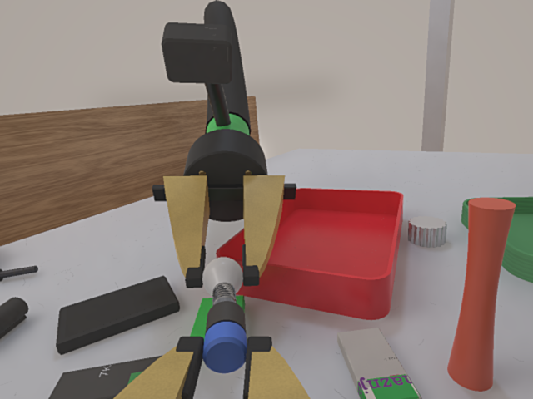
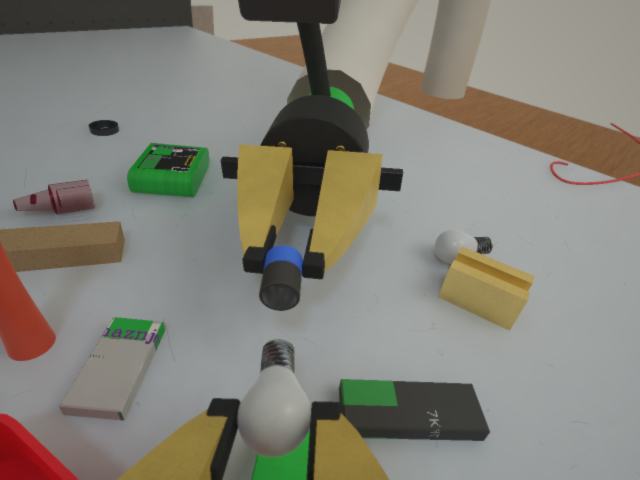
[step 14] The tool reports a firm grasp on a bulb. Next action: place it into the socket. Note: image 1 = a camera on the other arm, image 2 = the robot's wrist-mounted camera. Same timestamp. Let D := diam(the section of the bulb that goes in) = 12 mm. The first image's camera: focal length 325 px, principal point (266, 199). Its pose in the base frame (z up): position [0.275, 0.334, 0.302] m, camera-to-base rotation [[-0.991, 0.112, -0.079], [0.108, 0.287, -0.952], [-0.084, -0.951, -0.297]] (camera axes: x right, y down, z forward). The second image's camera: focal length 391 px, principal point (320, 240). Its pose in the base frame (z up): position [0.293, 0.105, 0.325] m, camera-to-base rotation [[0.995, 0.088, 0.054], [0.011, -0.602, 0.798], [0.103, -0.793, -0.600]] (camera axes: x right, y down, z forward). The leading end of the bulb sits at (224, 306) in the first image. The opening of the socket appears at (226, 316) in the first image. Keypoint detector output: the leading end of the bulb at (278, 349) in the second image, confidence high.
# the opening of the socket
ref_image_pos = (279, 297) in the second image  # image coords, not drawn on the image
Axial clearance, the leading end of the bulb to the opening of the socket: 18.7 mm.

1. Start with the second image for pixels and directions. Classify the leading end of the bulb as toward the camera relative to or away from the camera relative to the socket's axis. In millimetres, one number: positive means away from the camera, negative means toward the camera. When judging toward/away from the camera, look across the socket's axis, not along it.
7.2

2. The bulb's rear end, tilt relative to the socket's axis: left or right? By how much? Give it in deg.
right, 3 degrees

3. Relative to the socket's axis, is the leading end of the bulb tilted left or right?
left

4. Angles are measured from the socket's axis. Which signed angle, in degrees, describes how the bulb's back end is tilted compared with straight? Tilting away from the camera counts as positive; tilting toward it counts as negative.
-3°

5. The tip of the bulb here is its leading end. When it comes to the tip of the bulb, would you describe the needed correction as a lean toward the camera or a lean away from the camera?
Toward

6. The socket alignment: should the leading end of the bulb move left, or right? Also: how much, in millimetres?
left, 2.0 mm

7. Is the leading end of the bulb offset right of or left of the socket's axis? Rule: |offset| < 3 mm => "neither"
neither

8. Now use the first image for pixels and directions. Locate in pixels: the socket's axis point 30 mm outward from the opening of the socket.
(226, 281)

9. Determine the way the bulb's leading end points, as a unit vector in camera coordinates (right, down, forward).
[0.16, 0.32, -0.93]

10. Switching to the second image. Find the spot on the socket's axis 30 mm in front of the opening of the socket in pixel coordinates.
(270, 363)

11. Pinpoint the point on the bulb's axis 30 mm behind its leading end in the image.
(274, 428)

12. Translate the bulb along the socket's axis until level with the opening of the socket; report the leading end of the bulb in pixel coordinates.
(282, 310)

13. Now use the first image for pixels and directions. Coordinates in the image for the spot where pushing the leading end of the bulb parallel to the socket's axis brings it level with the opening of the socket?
(224, 331)

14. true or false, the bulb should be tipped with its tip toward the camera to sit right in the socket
true

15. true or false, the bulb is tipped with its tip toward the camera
false
